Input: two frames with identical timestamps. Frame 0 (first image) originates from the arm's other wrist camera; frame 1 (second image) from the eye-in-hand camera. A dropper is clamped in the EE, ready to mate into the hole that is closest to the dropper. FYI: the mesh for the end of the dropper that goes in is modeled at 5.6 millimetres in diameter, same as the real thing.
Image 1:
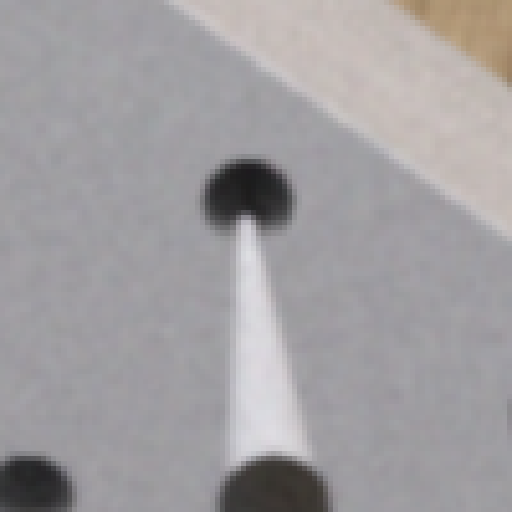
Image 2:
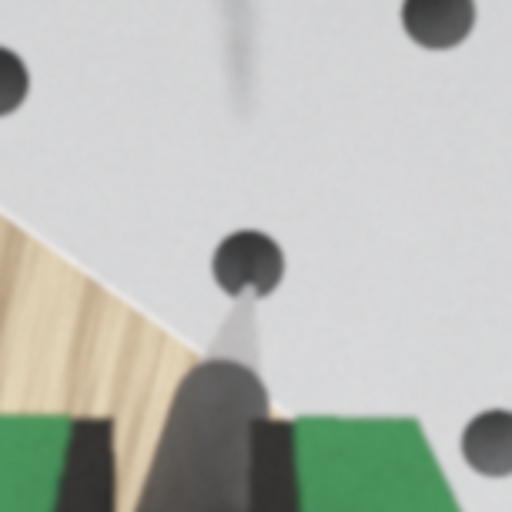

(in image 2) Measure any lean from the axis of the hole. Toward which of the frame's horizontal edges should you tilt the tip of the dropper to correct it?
Toward the top edge
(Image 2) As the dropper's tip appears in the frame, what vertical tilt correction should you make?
Tip tilted up
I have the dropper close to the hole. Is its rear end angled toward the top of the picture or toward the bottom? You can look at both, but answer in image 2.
Top
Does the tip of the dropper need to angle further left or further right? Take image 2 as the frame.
Further left
